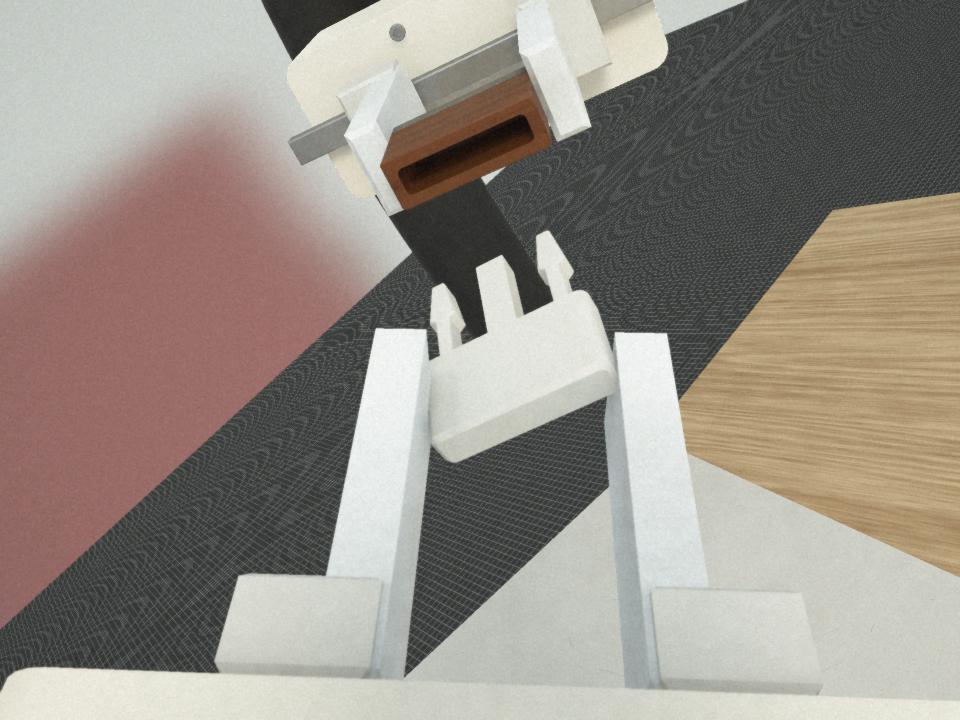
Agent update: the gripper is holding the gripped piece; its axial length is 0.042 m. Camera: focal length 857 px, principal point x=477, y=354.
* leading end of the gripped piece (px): x=494, y=268
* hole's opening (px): x=465, y=155
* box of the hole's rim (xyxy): [395, 112, 536, 196]
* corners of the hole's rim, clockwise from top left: x=395, y=170, x=524, y=112, x=536, y=139, x=409, y=196
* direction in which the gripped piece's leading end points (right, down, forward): [-0.11, -0.68, 0.73]
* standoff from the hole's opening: 25.9 mm
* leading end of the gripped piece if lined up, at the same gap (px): x=460, y=198
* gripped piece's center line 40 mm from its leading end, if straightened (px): x=492, y=374
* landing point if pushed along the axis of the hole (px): x=495, y=219

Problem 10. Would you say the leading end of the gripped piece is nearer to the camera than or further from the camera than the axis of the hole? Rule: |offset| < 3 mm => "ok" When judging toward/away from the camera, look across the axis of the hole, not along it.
further

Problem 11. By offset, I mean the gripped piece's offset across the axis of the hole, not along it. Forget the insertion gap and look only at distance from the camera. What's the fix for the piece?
Move it toward the camera.

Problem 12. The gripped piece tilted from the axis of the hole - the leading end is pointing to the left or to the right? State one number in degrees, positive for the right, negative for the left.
-8

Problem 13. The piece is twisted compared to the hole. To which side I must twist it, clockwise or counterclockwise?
Clockwise

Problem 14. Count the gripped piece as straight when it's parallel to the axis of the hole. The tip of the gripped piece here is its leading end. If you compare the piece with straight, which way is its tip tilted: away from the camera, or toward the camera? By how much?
Toward the camera, 11 degrees

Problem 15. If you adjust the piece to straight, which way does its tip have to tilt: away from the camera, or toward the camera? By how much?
Away from the camera, 11 degrees

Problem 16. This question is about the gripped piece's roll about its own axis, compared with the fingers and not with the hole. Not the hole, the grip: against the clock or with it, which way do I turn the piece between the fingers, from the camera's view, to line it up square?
with

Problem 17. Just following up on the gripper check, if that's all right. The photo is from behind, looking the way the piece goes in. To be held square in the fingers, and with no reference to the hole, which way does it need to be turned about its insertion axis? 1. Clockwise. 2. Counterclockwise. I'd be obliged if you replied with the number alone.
1
